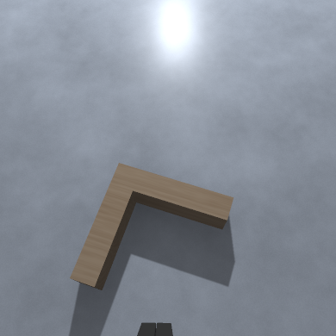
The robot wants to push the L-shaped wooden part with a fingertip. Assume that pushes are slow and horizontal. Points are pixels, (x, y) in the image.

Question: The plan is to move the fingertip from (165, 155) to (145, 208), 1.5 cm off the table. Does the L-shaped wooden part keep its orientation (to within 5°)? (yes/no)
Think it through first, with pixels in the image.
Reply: In the image, it goes mostly down.
The center of mass is at (142, 214).
The push's line passes through the center of mass.
Pushing down, through the center of mass, slides it with almost no turn.
Answer: yes
